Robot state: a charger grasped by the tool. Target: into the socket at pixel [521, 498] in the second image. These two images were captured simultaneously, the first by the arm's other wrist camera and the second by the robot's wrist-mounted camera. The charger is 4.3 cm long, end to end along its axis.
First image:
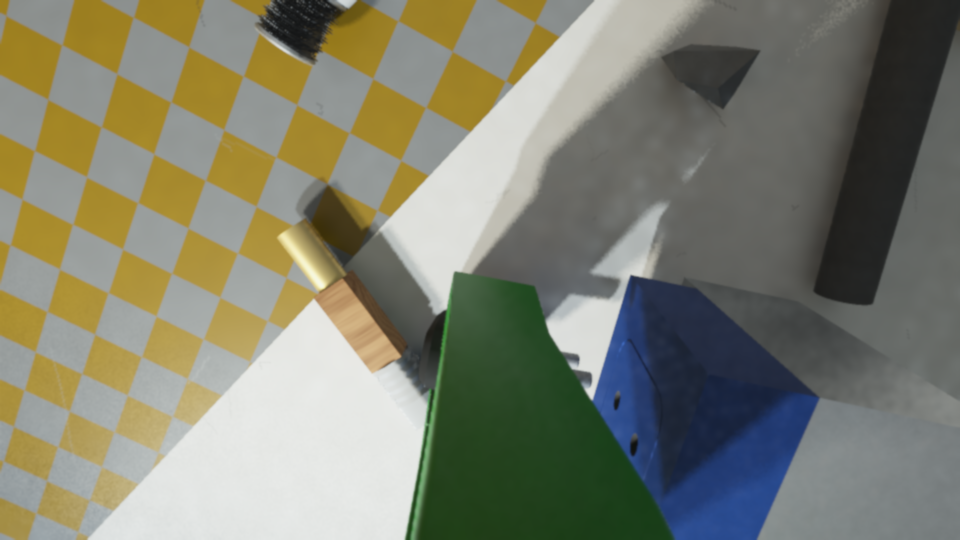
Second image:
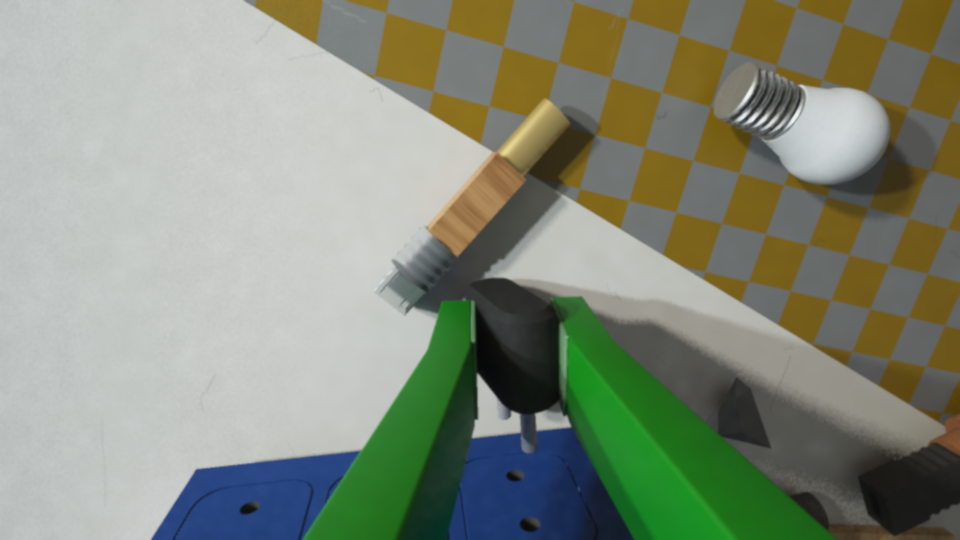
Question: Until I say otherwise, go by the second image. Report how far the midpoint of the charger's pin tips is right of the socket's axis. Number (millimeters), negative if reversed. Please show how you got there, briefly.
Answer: Tip at [516, 432], socket at [521, 498]
Gap along the axis ≈ 8.1 mm
Pushed straight in, it lands at [517, 456]
Its miss has a component of 3.5 px left
Scale that way ≈ 3.56 px/mm
Offset = 3.5 / 3.56 = 1.0 mm
Answer: -1.0

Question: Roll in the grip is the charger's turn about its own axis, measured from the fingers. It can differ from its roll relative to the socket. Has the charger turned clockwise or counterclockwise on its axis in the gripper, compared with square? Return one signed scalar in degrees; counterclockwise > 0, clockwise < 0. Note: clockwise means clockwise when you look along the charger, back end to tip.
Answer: 18

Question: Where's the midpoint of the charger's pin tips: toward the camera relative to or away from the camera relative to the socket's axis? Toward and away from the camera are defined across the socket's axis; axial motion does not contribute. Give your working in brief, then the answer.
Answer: The second image: tip at [516, 432], socket at [521, 498]
The first image: tip at [584, 370], socket at [624, 421]
Let g be the gap along the axis, d the offset away from the second image's camera, and s the offset to the right in the second image
s ≈ -1.0 mm
In the second image it looks 17.8 mm out along the axis: 0.78 g + 0.63 d = 17.8
In the first image it looks -11.0 mm across the axis (down is positive): -0.64 d - 0.77 s = -11.0
Solving: g = 8.0 mm, d = 18.4 mm
Answer: away

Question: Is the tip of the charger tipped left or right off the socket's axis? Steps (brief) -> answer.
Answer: Tip at [516, 432]
30 mm back along its center line: [509, 338]
If it were straight, that would be at [514, 337]
The difference has a component of 4.5 px left
At about 3.58 px/mm, that's 4.5 / 3.58 = 1.3 mm
Its back end leans asin(1.3 / 30) = 2° that way, so its tip points right
Answer: right

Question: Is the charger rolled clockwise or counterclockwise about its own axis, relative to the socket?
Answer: counterclockwise

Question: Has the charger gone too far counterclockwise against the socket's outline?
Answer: Yes
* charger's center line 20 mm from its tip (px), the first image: [512, 358]
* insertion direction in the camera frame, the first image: [0.98, 0.21, 0.00]
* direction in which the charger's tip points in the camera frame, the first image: [0.99, 0.17, -0.01]
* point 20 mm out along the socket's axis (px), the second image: [520, 431]
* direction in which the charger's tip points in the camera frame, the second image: [0.08, 0.96, 0.26]
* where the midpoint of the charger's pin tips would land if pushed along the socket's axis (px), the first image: [613, 376]

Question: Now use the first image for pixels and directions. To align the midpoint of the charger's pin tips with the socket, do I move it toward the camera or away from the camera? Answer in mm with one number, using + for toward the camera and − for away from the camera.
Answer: 15.2

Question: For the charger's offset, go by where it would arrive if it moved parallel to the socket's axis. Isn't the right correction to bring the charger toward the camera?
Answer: Yes
